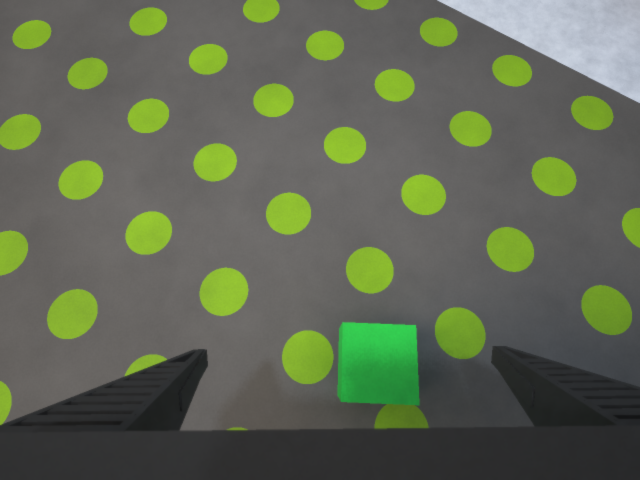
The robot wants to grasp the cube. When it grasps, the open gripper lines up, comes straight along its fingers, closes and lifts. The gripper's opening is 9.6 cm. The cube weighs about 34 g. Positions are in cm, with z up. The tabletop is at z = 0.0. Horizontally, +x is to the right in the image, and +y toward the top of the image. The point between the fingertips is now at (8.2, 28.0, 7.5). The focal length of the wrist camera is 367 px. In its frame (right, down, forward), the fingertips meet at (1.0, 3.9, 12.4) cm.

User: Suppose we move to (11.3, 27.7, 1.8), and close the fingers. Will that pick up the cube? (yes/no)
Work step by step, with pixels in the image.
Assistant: Open fingertips: (304, 365) and (503, 363)
Their height above the table: 1.8 cm
Way in: clear.
The fingers overlap it by 1.9 cm from their tips.
Width at the pads: 3.3 cm
Once gripped, the pads press on it head-on.
Weight: about 34 g
Center of mass: (374, 362)
The pads can hold that.
Answer: yes
